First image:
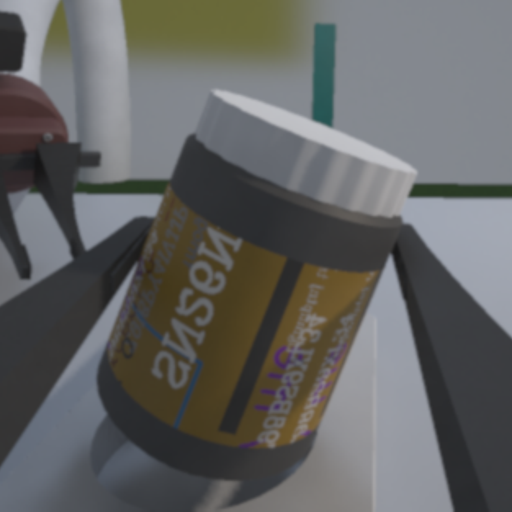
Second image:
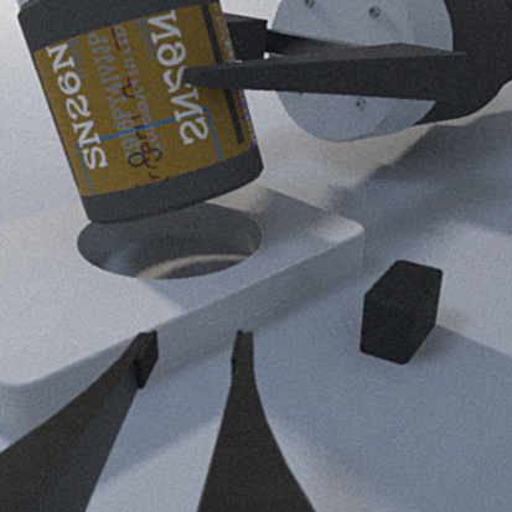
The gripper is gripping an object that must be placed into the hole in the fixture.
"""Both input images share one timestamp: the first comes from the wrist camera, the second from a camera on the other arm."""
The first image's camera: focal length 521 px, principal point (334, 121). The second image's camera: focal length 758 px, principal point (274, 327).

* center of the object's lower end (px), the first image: (209, 395)
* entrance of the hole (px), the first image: (209, 424)
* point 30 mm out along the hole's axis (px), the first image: (210, 326)
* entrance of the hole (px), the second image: (170, 235)
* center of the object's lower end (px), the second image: (177, 197)
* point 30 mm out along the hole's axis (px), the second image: (165, 153)
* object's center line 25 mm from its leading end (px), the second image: (155, 125)
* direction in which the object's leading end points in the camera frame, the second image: [0.26, 0.91, 0.32]
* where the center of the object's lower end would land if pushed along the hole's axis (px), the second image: (179, 230)
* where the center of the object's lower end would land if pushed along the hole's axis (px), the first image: (208, 437)
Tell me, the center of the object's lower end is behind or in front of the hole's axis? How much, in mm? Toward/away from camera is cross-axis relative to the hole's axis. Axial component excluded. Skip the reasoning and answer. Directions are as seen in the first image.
in front, 6 mm
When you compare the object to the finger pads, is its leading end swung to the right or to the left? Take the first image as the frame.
left
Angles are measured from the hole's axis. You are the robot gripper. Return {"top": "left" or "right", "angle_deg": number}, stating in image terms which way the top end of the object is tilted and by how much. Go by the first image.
{"top": "right", "angle_deg": 20}
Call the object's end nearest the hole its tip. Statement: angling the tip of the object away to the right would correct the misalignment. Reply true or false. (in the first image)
true
